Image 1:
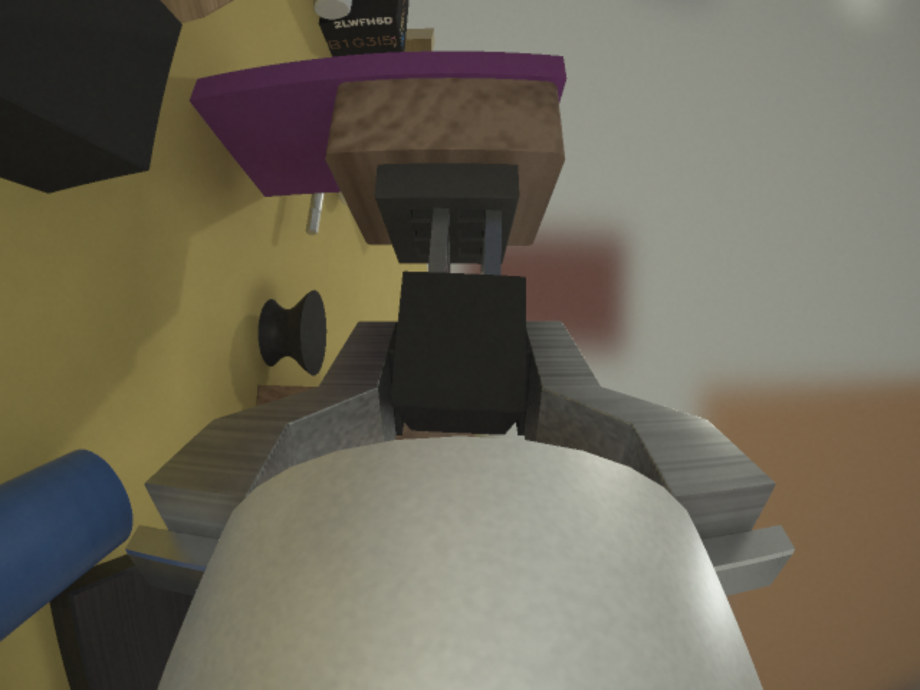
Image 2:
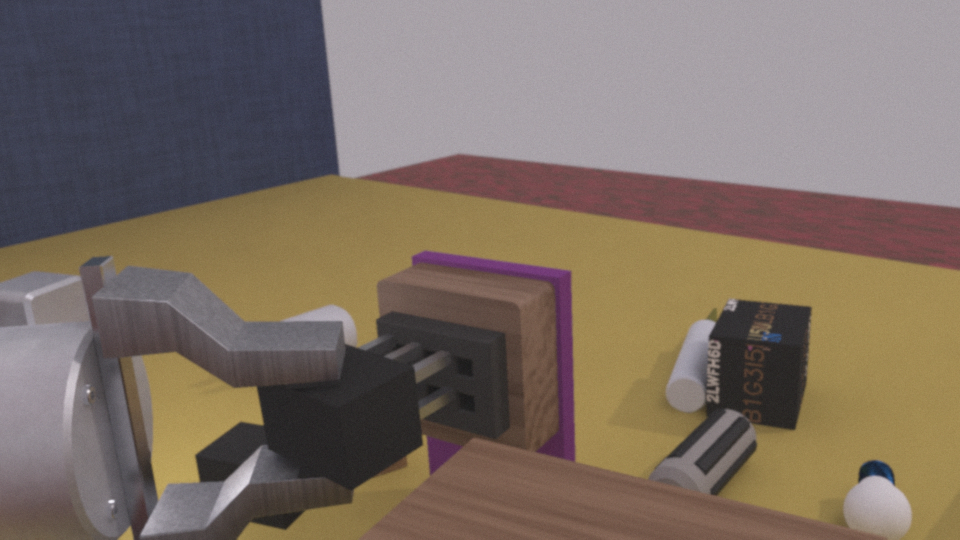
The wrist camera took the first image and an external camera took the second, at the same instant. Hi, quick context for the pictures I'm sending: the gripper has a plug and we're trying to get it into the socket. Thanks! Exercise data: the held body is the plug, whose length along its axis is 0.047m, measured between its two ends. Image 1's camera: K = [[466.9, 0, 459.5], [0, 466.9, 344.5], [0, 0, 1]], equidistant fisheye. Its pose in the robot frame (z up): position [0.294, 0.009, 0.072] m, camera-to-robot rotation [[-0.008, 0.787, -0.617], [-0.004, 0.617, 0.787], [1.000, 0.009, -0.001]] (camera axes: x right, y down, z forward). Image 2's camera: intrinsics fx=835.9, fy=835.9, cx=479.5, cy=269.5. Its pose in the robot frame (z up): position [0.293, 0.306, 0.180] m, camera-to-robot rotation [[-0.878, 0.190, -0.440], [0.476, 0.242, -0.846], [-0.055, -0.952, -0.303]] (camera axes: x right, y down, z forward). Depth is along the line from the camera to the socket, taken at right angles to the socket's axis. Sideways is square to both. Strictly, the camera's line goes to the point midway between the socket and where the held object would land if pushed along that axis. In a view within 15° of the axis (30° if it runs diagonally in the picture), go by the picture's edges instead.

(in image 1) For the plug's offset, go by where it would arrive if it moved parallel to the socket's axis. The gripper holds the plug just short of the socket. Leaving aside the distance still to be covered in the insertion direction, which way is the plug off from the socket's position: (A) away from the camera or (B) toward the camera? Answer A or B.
B
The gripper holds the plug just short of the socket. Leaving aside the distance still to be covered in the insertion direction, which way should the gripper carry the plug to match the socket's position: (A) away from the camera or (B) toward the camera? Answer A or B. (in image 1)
A
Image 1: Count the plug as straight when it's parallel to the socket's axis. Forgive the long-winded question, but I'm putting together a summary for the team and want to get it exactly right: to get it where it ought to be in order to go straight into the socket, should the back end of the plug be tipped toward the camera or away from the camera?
Away
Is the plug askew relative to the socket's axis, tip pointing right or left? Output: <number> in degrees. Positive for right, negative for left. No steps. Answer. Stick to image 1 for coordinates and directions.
2
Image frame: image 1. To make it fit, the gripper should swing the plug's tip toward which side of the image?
Left
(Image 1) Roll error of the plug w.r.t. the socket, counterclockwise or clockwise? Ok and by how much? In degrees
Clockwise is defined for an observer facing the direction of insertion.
0°
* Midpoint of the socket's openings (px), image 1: [448, 235]
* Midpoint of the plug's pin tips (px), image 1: [466, 239]
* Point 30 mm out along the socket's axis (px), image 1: [447, 348]
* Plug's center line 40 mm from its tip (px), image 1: [459, 394]
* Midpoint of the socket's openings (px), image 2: [433, 378]
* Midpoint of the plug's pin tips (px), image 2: [419, 365]
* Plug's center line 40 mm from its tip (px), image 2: [319, 420]
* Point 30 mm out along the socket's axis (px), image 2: [371, 418]
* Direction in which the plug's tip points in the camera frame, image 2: [0.65, -0.30, 0.70]
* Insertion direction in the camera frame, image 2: [0.55, -0.28, 0.79]
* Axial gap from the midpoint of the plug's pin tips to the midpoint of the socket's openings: 2.3 mm
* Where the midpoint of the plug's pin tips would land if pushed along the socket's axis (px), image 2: [424, 363]
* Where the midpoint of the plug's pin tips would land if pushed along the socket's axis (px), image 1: [466, 231]
